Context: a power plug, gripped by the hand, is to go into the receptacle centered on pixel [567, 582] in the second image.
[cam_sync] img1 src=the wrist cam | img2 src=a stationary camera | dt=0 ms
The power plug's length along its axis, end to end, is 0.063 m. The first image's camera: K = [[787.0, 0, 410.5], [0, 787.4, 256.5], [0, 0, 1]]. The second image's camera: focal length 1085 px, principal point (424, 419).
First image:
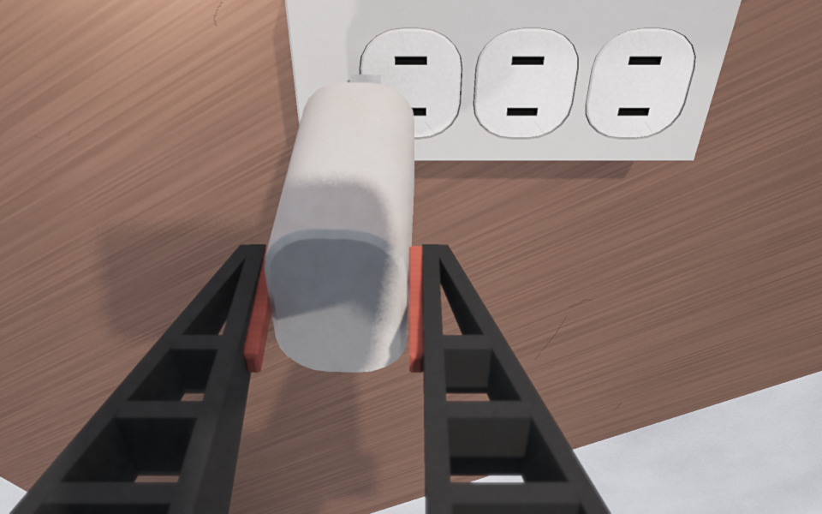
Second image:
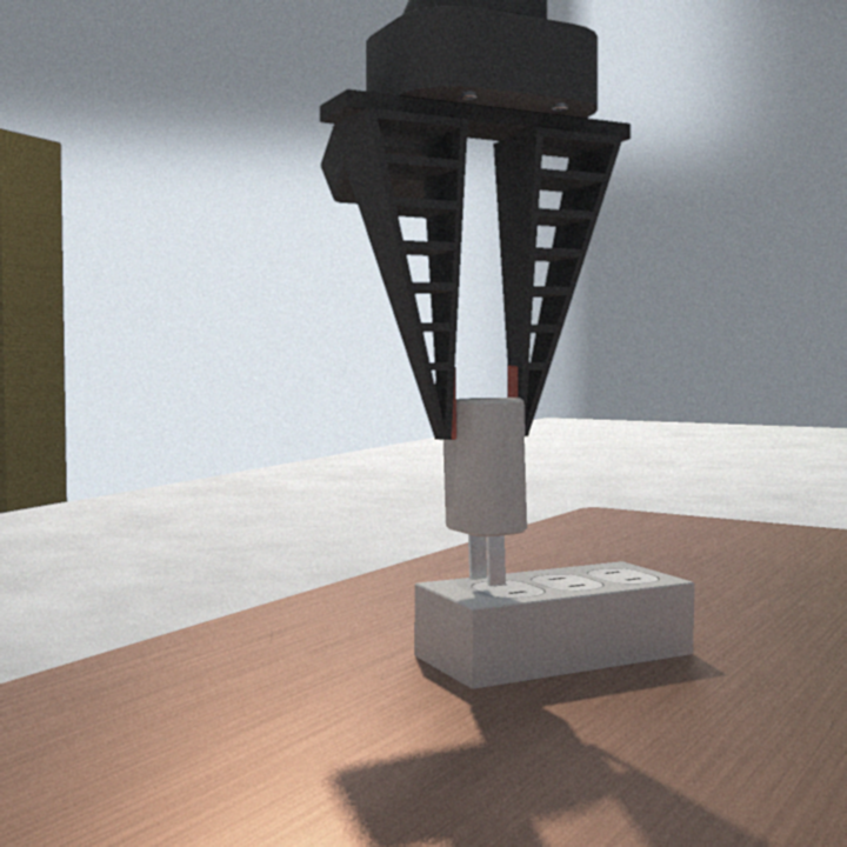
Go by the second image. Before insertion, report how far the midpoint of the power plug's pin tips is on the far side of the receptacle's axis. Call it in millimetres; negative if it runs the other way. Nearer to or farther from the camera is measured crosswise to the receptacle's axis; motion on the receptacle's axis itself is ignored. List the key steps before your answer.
The second image: leading end at (487, 582), receptacle at (567, 582)
The first image: leading end at (367, 103), receptacle at (525, 86)
Let g be the gap along the axis, d the offset away from the second image's camera, and s the offset to the right in the second image
s ≈ -27.9 mm
In the second image it looks -1.0 mm out along the axis: 0.98 g + 0.21 d + 0.01 s = -1.0
In the first image it looks -33.6 mm across the axis (right is positive): 0.74 d + 0.67 s = -33.6
Solving: g = 3.6 mm, d = -20.1 mm
=> -20.1
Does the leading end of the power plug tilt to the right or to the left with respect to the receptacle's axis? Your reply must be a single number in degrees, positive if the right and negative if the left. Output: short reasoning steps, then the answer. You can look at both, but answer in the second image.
Leading end at (487, 582)
50 mm back along its center line: (482, 437)
If it were straight, that would be at (488, 438)
The difference has a component of 6.1 px to the left
At about 2.92 px/mm, that's 6.1 / 2.92 = 2.1 mm
Its rear end leans asin(2.1 / 50) = 2° that way, so its leading end points to the right
=> 2
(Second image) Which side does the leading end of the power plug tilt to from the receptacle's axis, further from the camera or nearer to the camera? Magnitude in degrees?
0°
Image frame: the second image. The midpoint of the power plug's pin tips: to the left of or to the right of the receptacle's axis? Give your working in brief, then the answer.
Leading end at (487, 582), receptacle at (567, 582)
Gap along the axis ≈ 3.6 mm
Pushed straight in, it lands at (487, 592)
Its miss has a component of 79.4 px to the left
Scale that way ≈ 2.84 px/mm
Offset = 79.4 / 2.84 = 28.0 mm
=> left
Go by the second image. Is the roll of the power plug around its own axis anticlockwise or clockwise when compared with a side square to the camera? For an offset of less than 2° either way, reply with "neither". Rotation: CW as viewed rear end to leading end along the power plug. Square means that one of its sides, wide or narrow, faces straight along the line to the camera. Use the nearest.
anticlockwise
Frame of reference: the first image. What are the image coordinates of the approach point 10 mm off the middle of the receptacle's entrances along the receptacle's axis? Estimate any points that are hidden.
(530, 111)
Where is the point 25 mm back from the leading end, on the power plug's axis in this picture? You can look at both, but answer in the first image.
(357, 169)
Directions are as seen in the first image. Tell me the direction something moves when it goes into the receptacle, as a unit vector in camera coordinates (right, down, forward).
[0.00, -0.68, 0.73]
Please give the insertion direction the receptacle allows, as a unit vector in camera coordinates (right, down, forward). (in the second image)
[-0.01, 1.00, 0.07]
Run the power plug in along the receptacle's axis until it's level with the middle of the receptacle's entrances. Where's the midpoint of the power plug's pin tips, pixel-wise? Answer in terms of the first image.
(368, 94)
